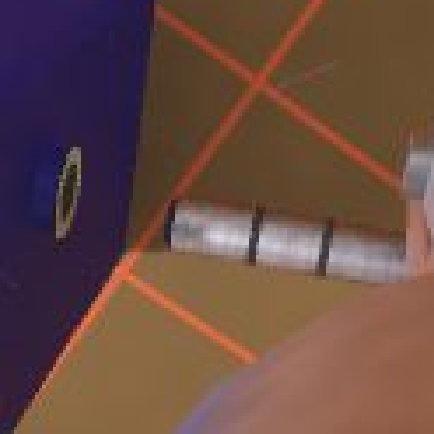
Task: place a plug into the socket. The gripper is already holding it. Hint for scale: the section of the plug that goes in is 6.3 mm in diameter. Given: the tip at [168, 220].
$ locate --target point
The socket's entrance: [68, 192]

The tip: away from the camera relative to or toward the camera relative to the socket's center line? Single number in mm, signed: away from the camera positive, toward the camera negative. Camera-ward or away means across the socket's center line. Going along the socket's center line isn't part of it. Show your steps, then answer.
Tip at [168, 220], socket at [68, 192]
Gap along the axis ≈ 11.4 mm
Pushed straight in, it lands at [62, 200]
Its miss has a component of 4.4 px toward the camera
Scale that way ≈ 1.96 px/mm
Offset = 4.4 / 1.96 = 2.2 mm
Answer: -2.2

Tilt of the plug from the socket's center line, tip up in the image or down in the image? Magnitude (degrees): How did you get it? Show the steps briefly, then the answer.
Tip at [168, 220]
20 mm back along its center line: [352, 253]
If it were straight, that would be at [352, 254]
The difference has a component of 1.8 px up in the image
At about 9.27 px/mm, that's 1.8 / 9.27 = 0.2 mm
Its rear end leans asin(0.2 / 20) = 1° that way, so its tip points down in the image
Answer: 1° down

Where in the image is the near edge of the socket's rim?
[62, 191]

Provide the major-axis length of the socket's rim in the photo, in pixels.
61

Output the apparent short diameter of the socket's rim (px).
13

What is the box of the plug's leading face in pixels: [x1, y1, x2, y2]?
[164, 200, 172, 240]

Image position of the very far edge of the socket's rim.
[74, 193]

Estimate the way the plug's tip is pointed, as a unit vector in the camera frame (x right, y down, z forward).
[-0.98, -0.17, -0.05]
